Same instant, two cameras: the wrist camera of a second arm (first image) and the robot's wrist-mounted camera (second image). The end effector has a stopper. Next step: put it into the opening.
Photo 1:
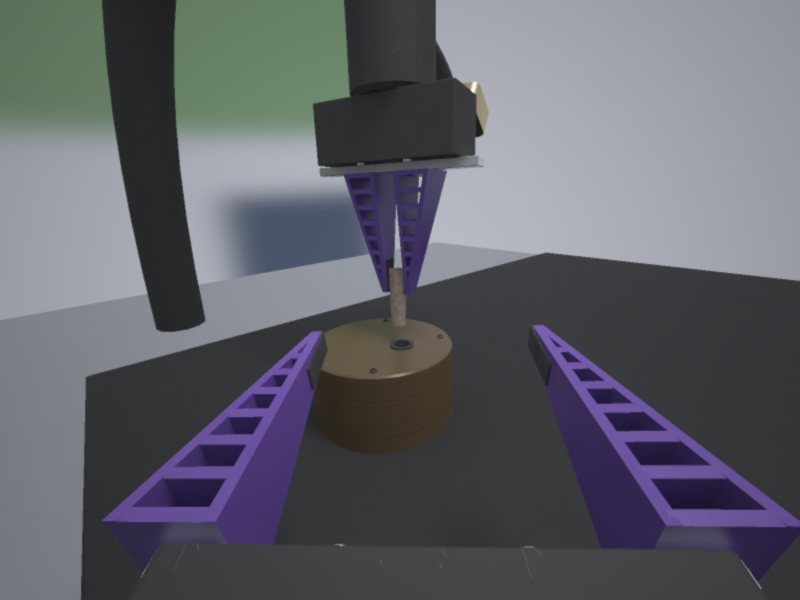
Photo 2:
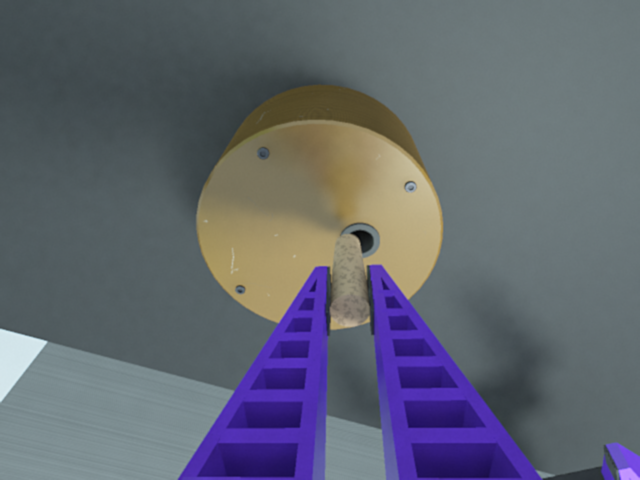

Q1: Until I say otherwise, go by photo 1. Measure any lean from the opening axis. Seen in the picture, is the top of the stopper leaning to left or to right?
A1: right
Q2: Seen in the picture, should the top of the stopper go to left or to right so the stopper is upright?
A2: left
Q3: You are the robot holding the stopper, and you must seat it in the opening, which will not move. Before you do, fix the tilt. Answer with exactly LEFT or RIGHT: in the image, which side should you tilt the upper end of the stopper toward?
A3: LEFT
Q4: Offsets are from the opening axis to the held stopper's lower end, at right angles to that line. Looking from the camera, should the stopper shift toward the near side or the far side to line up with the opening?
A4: Near side
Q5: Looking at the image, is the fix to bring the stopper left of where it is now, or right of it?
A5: The fix is to bring it right.
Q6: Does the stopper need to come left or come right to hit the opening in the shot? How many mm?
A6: Right, 2 mm
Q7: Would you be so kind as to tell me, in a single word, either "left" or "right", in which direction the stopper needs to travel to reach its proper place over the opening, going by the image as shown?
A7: right
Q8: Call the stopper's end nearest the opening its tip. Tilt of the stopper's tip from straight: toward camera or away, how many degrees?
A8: Toward, 3°
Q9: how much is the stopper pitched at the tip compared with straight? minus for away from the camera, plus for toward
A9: +3°
